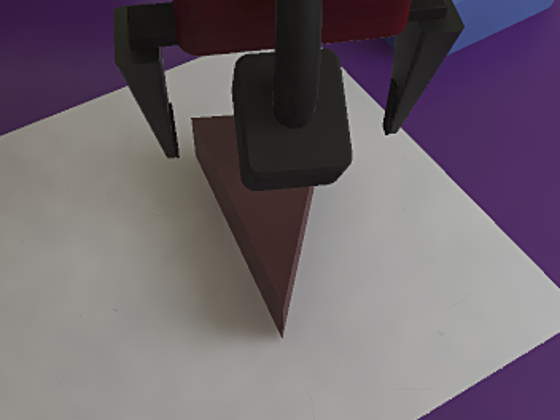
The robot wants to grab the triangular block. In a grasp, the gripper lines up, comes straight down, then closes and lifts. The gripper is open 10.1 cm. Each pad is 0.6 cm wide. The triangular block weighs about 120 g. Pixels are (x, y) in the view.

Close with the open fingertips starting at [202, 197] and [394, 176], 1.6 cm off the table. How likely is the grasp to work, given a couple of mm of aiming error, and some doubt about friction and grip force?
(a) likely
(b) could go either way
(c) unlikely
a
